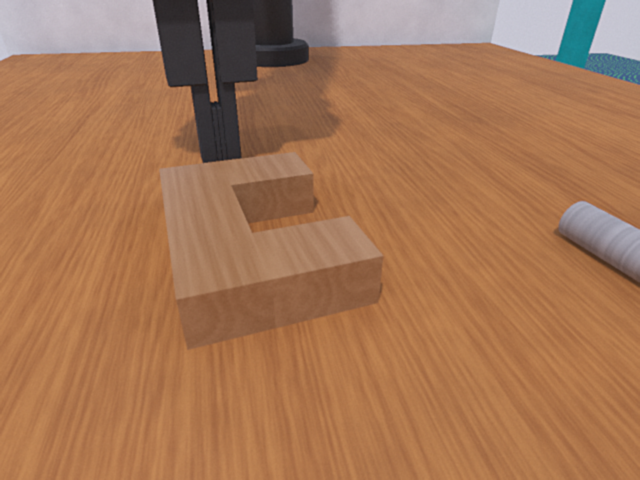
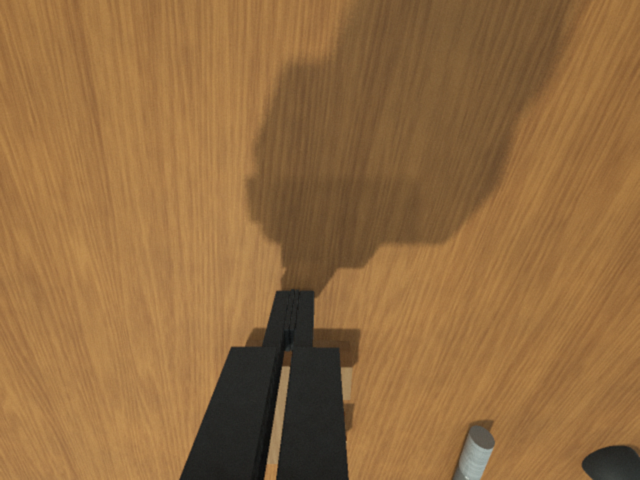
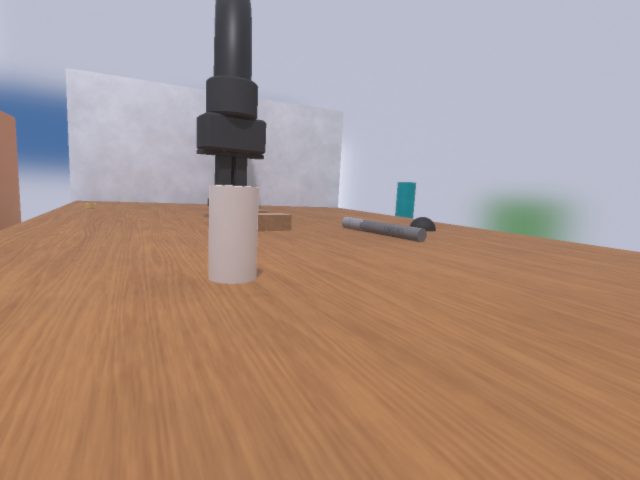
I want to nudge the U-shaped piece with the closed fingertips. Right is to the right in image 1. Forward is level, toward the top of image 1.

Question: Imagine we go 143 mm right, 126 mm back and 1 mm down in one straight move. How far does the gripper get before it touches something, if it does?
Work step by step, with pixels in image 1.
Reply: Path of the gripper's tip: [221, 161] to [599, 323]
Height above the table: 5 mm to 5 mm
After 34 mm, a finger hits the U-shaped piece at [282, 154].
Answer: About 34 mm
